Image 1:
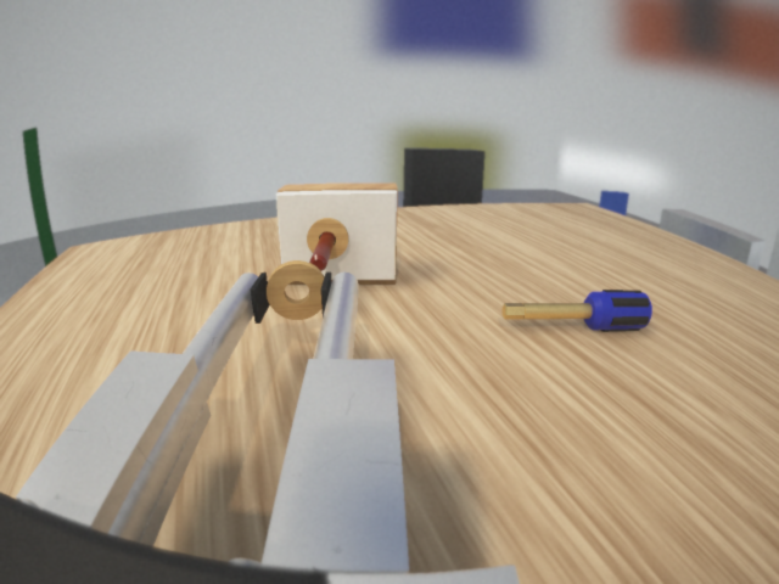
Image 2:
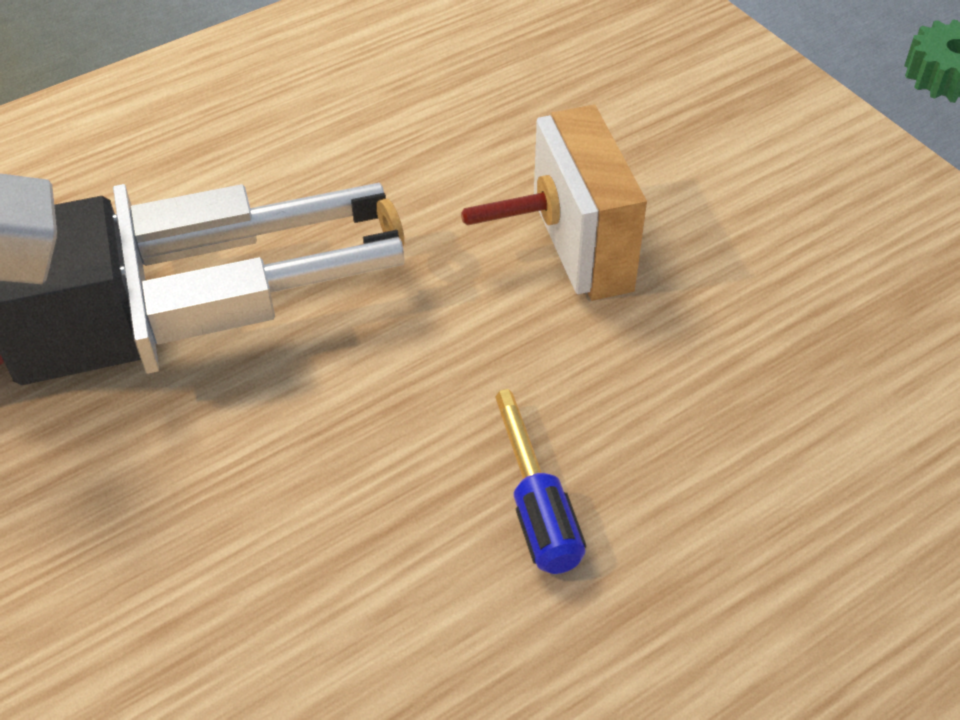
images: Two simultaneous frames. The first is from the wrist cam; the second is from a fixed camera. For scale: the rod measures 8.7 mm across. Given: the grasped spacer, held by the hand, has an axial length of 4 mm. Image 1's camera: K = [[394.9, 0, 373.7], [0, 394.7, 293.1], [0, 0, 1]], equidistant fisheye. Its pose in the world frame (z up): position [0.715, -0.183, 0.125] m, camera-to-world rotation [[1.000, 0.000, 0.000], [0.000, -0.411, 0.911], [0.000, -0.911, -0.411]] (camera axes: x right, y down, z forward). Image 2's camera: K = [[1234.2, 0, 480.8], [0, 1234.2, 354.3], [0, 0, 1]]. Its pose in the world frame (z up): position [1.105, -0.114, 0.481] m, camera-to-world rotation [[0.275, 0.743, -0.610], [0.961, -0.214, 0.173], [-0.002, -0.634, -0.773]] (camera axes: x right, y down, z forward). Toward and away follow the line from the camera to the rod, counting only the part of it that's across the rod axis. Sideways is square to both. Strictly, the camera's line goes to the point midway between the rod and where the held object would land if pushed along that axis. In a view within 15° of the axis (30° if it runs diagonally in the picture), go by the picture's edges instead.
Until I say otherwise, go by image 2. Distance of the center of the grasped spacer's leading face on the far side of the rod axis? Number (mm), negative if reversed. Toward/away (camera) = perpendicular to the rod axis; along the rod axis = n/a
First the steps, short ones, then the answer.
Image 2: leading end at [394, 222], rod at [462, 217]
Image 1: leading end at [297, 288], rod at [317, 264]
Let g be the gap along the axis, d the offset away from image 2's camera, and s the offset downward in image 2
s ≈ -4.0 mm
In image 2 it looks 32.3 mm out along the axis: 0.98 g + 0.18 d = 32.3
In image 1 it looks 12.1 mm out along the axis: 0.37 g + 0.86 d + 0.35 s = 12.1
Solving: g = 32.7 mm, d = 1.6 mm
Answer: 1.6
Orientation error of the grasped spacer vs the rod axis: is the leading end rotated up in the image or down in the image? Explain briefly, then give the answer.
Leading end at [394, 222]
10 mm back along its center line: [375, 229]
If it were straight, that would be at [374, 226]
The difference has a component of 2.4 px down in the image
At about 2.1 px/mm, that's 2.4 / 2.1 = 1.1 mm
Its back end leans asin(1.1 / 10) = 6° that way, so its leading end points up in the image
Answer: Up
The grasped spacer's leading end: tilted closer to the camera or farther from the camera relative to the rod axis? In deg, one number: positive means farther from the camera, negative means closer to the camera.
7
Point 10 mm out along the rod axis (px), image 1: [314, 272]
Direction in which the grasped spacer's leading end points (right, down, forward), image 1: [-0.16, -0.41, 0.90]
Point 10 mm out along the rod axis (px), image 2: [442, 221]
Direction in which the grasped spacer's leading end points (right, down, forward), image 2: [0.90, -0.33, 0.27]
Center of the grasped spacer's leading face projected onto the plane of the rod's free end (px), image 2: [459, 209]
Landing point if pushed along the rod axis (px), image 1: [309, 261]
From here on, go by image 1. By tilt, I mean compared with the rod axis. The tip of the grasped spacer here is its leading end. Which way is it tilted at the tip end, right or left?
left
